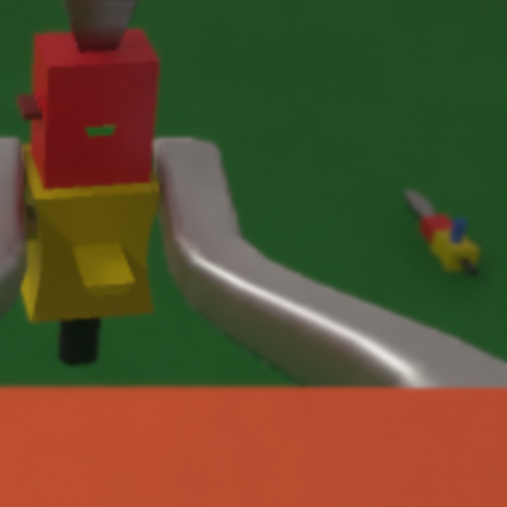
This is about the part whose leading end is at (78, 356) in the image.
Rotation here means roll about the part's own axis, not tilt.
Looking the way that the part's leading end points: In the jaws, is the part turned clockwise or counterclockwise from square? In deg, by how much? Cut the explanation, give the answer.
8 degrees counterclockwise

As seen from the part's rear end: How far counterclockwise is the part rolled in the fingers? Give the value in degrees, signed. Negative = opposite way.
8

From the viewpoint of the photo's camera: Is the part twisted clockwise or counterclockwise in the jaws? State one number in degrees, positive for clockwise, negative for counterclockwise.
-8
